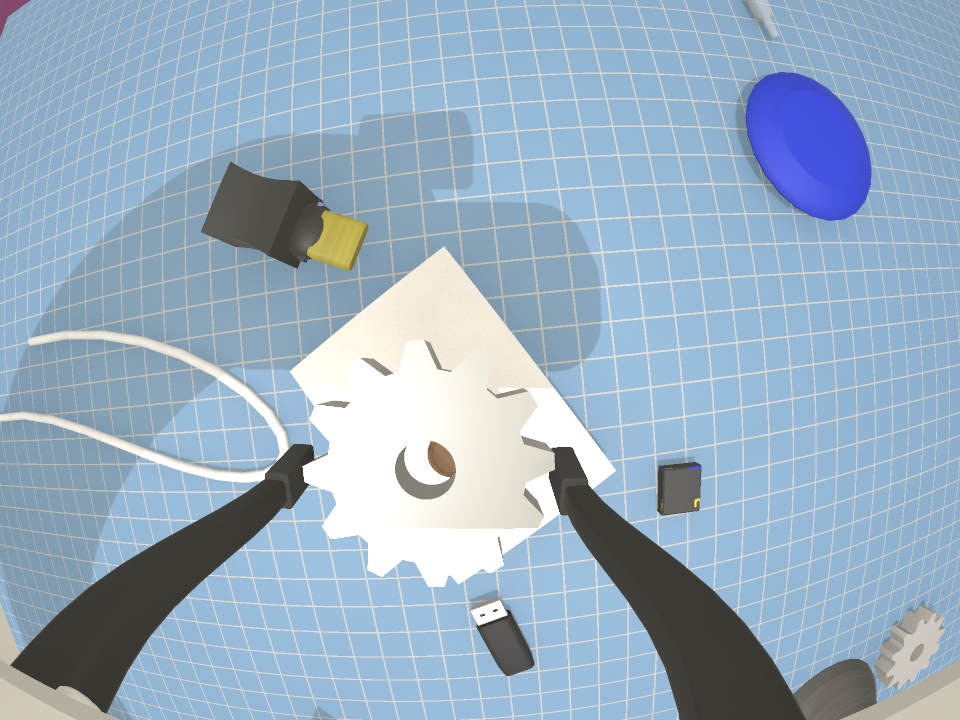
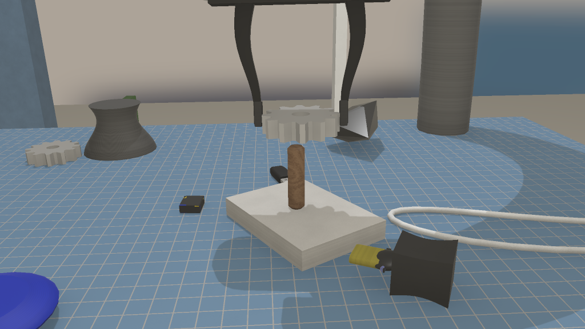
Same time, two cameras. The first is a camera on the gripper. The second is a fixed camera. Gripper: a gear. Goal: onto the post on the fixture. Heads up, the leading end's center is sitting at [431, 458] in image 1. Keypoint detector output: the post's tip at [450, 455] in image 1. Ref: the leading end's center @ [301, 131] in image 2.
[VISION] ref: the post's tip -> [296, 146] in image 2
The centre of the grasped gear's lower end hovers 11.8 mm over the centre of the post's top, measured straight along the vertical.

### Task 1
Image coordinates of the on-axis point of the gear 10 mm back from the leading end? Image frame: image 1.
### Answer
[427, 466]
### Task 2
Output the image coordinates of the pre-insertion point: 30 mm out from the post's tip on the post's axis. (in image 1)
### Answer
[440, 483]
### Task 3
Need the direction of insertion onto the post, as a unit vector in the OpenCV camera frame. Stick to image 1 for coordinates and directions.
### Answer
[0.02, -0.01, 1.00]
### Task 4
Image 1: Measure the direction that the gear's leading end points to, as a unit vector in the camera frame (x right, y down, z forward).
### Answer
[0.00, 0.01, 1.00]
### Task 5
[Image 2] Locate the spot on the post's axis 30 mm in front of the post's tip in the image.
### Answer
[295, 107]
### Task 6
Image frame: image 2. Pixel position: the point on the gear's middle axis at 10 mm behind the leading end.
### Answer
[300, 119]
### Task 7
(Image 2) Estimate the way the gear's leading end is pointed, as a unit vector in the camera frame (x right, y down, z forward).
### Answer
[0.03, 0.94, 0.35]
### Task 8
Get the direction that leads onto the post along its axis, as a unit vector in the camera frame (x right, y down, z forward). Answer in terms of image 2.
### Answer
[0.01, 0.94, 0.33]
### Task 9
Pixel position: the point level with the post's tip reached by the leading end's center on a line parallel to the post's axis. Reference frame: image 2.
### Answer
[301, 146]
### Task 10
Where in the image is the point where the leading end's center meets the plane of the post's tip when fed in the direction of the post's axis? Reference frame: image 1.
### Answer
[436, 449]
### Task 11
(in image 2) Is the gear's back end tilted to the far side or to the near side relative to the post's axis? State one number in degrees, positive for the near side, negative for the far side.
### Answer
1
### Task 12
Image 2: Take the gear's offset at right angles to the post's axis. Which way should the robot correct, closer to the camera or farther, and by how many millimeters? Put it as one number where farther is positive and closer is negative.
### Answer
+1.9 mm
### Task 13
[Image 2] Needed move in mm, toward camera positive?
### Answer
-1.9 mm
